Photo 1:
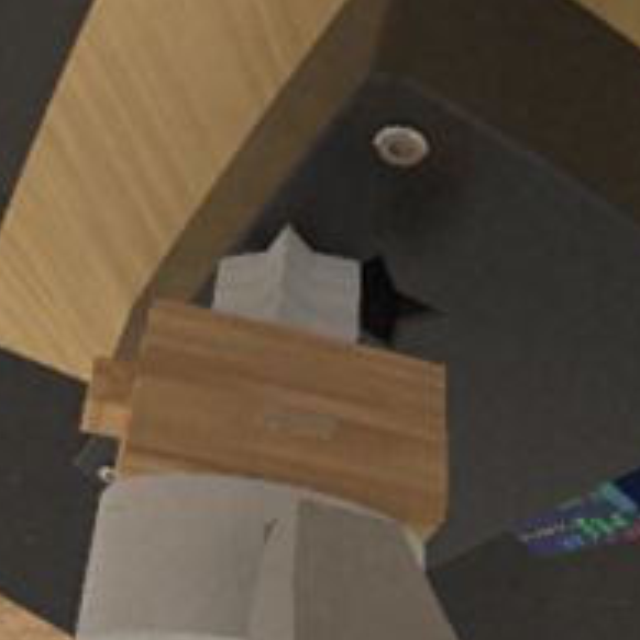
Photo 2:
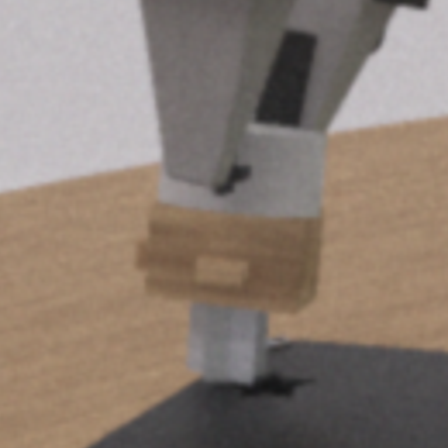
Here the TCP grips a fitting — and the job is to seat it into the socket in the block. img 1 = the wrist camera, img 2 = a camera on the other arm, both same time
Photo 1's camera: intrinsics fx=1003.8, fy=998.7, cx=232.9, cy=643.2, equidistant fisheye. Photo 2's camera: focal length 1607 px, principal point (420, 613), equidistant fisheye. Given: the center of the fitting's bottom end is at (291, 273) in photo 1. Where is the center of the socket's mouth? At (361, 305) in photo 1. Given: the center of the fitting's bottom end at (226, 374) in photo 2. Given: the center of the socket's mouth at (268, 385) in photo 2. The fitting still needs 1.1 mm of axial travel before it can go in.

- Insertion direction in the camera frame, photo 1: [0.24, -0.92, 0.32]
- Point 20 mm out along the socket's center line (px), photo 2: (260, 265)
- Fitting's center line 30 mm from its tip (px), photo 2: (239, 194)
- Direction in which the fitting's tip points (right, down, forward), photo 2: [-0.10, 0.92, 0.39]
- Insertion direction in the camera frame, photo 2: [0.03, 0.90, 0.43]
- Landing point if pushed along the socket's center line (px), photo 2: (226, 380)
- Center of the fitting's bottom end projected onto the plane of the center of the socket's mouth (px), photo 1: (293, 265)
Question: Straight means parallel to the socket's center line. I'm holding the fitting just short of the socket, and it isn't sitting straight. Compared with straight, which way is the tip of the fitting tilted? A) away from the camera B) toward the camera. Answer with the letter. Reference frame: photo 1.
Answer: A
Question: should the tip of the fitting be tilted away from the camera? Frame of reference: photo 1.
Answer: no
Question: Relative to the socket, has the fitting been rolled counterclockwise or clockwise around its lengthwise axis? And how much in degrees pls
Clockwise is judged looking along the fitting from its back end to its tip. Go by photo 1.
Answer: Counterclockwise, 12°
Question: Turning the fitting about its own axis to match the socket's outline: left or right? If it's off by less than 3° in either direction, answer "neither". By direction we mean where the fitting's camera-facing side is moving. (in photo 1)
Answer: Right
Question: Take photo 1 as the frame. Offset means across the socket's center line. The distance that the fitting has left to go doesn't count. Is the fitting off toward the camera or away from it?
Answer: toward
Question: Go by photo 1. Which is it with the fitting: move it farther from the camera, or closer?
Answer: Move it farther from the camera, 3.4 mm.
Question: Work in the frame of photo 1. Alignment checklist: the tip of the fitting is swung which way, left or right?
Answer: left
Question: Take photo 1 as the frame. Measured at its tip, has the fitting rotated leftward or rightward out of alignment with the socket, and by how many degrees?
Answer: Leftward, 8°
